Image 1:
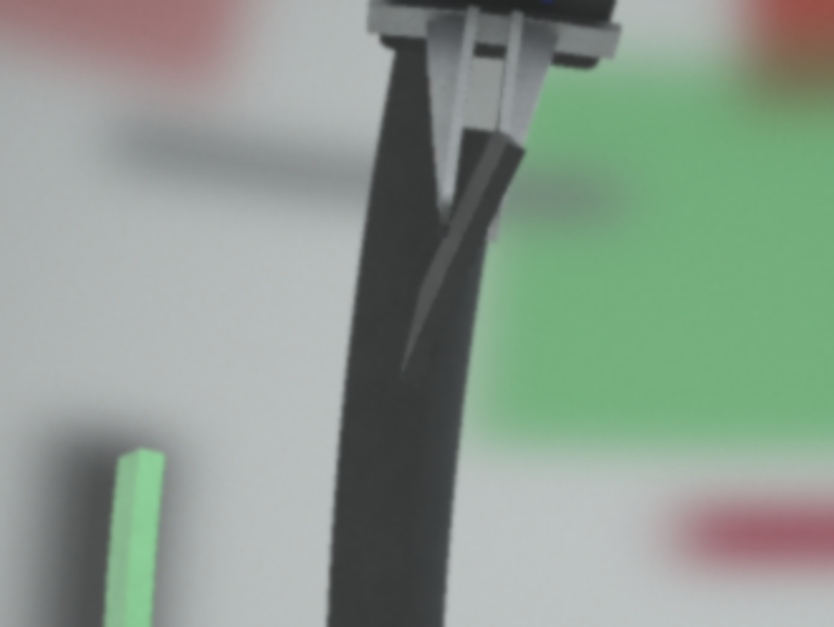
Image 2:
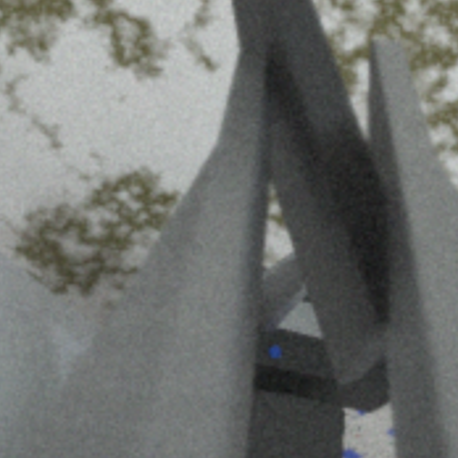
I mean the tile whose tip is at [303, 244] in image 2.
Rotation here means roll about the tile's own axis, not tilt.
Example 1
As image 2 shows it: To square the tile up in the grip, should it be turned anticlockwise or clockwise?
clockwise

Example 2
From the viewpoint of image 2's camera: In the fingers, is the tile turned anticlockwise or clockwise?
anticlockwise
